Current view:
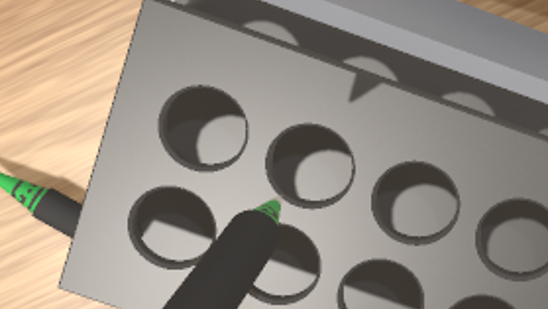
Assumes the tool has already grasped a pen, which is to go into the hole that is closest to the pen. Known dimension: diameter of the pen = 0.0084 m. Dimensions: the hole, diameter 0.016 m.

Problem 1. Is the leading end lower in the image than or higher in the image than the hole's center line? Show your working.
Leading end at x=279, y=197, hole at x=310, y=166
Gap along the axis ≈ 24.9 mm
Pushed straight in, it lands at x=310, y=154
Its miss has a component of 12.3 px up in the image
Scale that way ≈ 4.96 px/mm
Offset = 12.3 / 4.96 = 2.5 mm
Answer: higher
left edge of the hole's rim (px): x=269, y=166
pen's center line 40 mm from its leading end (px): x=211, y=293
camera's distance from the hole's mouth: 24.2 cm
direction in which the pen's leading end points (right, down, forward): [0.00, -0.23, 0.97]
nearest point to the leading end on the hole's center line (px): x=279, y=211
